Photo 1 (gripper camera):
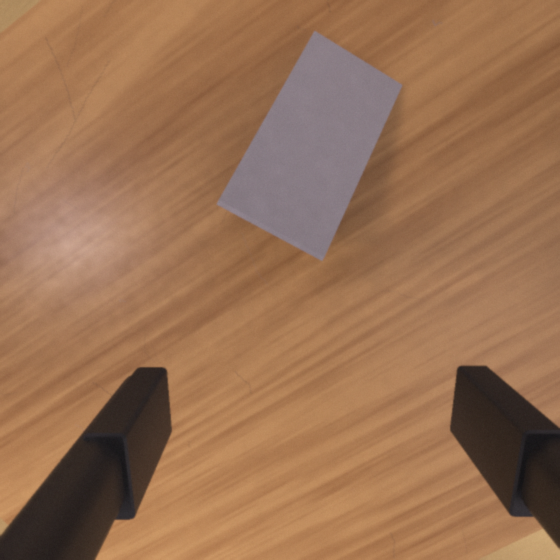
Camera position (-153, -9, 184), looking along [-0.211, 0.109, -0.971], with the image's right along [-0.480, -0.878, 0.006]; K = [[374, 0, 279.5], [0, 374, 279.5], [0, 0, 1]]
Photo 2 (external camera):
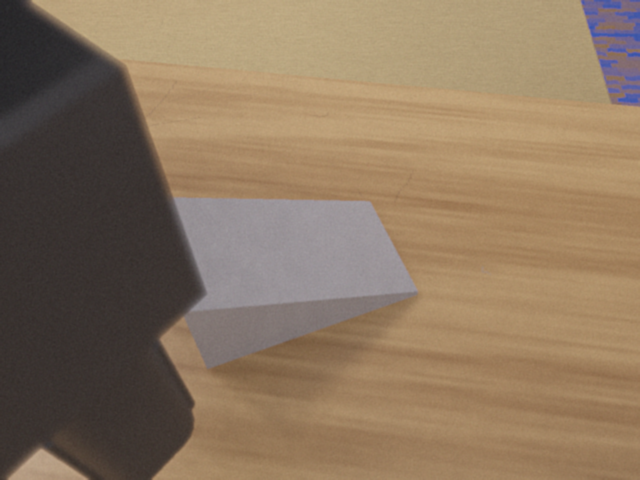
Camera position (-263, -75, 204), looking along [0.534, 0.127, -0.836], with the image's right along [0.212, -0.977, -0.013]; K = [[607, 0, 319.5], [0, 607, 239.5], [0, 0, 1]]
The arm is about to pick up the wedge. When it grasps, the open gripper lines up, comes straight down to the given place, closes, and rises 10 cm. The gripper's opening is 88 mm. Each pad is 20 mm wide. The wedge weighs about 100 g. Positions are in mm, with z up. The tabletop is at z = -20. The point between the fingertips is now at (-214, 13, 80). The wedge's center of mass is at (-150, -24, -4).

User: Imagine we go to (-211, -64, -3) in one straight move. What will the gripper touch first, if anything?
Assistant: The wedge
